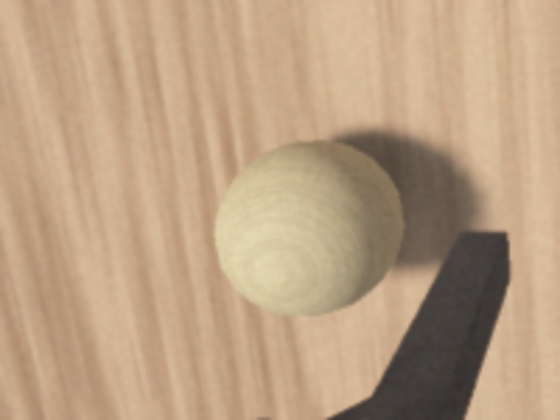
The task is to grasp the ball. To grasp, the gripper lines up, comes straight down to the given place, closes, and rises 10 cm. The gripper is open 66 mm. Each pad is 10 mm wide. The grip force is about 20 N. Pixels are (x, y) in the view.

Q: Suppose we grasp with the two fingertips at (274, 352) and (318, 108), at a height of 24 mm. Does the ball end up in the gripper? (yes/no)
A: yes
